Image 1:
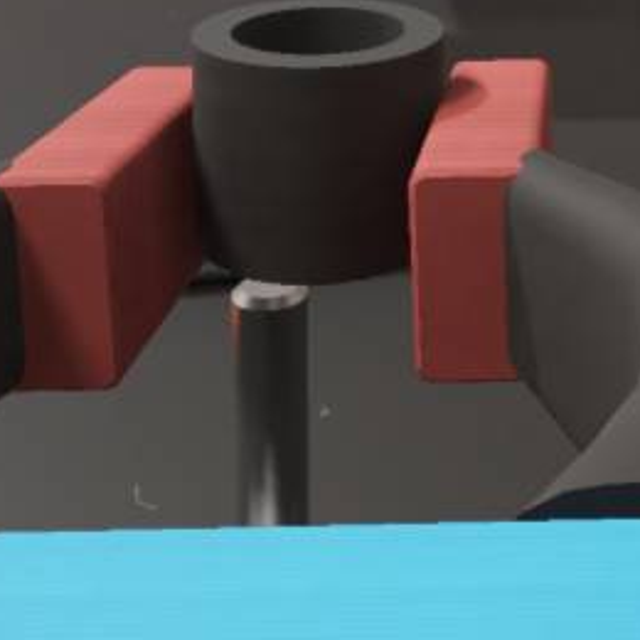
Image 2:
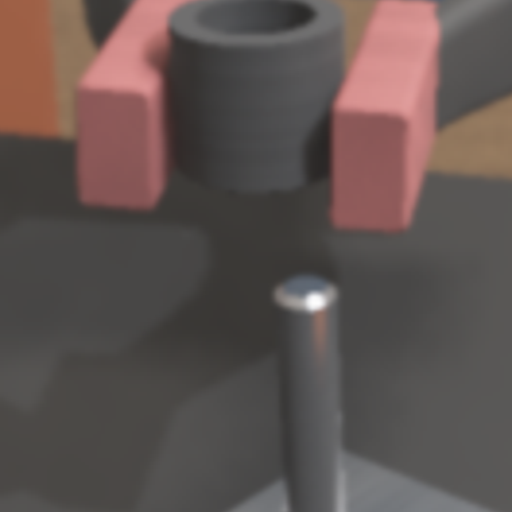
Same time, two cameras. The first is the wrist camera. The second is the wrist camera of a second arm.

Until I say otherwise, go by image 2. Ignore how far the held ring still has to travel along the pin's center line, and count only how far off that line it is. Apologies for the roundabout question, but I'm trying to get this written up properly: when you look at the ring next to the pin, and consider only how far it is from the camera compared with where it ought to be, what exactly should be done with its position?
Move it closer to the camera
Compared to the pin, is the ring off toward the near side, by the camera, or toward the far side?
Toward the far side, 15.3 mm.
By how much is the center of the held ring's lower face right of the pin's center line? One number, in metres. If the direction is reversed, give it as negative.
-0.0054
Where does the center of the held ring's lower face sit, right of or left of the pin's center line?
Left
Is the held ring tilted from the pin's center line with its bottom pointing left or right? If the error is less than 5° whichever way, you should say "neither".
neither
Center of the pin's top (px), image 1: [269, 284]
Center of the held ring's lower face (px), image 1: [322, 232]
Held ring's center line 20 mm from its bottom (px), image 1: [319, 42]
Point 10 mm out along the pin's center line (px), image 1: [268, 201]
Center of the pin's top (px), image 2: [305, 287]
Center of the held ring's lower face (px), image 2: [260, 158]
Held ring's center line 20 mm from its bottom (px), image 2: [256, 24]
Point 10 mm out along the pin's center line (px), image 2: [302, 220]
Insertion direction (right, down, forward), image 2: [0.02, 0.95, 0.32]
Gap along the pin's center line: 0.0128 m
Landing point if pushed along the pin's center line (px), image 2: [264, 242]
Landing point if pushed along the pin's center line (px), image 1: [323, 348]
